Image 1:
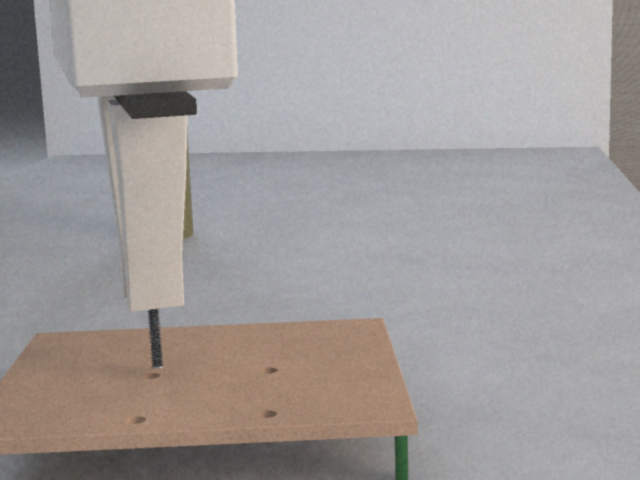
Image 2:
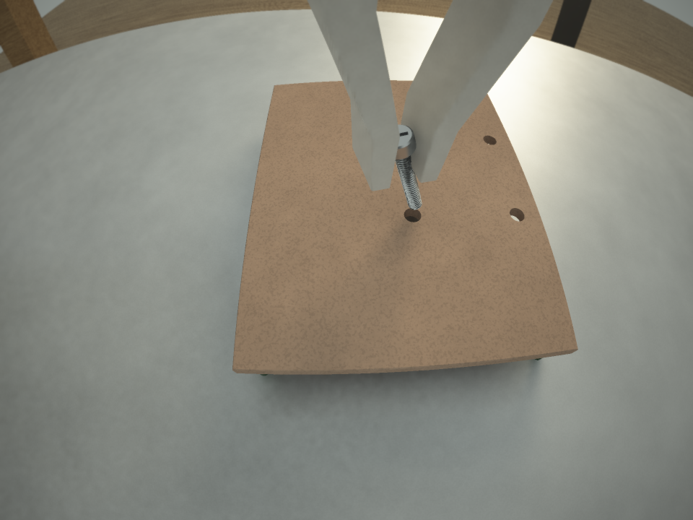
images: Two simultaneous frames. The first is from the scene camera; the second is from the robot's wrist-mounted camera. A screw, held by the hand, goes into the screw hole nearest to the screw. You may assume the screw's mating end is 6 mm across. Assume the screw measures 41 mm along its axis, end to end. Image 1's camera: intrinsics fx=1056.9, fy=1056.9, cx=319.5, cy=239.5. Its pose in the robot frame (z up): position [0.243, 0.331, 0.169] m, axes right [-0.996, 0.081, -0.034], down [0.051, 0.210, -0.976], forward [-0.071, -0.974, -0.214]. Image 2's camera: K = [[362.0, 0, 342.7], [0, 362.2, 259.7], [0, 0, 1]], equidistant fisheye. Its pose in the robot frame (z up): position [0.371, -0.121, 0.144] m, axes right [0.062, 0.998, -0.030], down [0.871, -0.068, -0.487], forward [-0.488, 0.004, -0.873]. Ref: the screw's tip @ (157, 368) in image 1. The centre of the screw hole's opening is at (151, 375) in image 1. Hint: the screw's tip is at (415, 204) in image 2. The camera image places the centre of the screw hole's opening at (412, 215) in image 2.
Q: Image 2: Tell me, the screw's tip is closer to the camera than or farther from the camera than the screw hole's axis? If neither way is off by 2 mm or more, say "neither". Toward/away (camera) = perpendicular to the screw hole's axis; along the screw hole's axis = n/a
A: Farther
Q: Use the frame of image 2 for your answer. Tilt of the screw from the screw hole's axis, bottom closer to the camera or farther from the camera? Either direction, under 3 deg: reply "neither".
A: Farther
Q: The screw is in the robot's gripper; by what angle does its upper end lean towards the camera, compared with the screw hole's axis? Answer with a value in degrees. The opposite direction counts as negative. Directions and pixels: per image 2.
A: 8
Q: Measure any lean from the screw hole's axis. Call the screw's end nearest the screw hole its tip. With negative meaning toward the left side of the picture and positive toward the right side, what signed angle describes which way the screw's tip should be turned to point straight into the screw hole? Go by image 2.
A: -15°
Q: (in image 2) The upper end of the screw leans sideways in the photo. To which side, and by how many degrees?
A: Left, 15°
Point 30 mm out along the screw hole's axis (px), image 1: (146, 306)
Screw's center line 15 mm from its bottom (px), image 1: (154, 331)
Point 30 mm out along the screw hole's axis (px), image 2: (423, 165)
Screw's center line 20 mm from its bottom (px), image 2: (407, 175)
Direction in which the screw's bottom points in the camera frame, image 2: [0.31, 0.42, 0.86]
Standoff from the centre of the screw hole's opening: 3.6 mm
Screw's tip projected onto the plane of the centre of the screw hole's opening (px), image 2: (414, 209)
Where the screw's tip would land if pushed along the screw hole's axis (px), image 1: (158, 376)
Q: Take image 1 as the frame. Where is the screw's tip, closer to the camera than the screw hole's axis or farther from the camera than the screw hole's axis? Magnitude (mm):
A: 1.4 mm closer
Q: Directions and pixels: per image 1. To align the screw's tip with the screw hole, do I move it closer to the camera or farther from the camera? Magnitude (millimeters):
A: 1.4 mm farther
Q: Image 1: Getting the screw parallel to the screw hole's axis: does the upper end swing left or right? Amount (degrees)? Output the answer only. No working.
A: 1 deg right
